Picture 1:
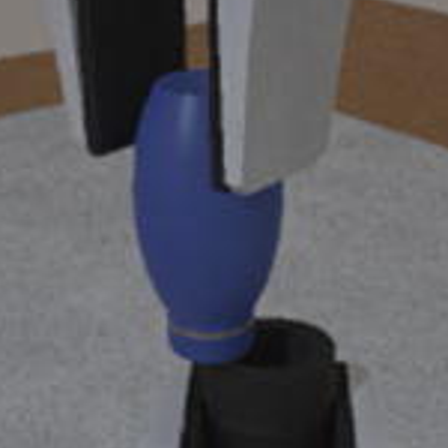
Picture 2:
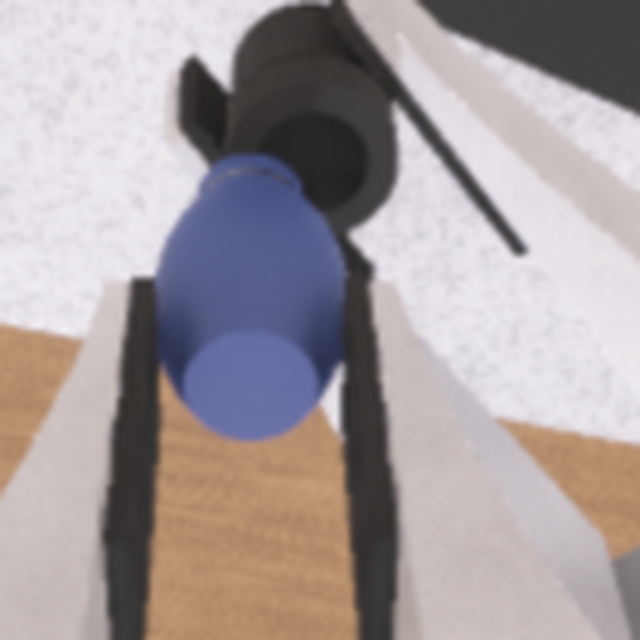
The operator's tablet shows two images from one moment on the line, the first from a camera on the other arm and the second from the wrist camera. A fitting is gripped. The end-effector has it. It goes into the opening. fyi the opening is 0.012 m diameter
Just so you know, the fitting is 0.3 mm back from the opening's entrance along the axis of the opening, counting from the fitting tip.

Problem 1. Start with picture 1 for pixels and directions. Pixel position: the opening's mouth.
[268, 347]

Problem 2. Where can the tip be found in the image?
[210, 343]

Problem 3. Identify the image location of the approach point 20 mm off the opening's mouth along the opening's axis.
[268, 205]

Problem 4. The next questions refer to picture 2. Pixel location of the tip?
[249, 200]

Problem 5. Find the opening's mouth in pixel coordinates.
[313, 163]

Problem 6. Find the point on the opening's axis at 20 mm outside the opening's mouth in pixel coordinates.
[316, 259]

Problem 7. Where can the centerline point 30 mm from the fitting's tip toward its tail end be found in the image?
[250, 356]

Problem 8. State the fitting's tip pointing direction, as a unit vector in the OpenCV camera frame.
[-0.01, -0.54, 0.84]

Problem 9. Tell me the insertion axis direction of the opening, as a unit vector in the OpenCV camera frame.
[0.00, -0.54, 0.84]

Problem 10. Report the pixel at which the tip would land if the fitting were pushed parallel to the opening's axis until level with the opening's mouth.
[249, 199]

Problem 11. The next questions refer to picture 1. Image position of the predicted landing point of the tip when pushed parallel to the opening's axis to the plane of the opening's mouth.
[210, 345]

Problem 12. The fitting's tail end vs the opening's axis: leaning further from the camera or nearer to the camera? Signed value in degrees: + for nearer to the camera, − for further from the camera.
1

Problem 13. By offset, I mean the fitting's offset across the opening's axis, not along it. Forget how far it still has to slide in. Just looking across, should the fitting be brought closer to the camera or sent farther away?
closer

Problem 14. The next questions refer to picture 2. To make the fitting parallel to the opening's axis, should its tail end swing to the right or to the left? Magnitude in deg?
Left, 1°

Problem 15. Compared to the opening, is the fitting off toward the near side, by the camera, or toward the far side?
Toward the far side, 4.2 mm.

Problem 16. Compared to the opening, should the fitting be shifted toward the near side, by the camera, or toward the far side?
Toward the near side, 4.2 mm.
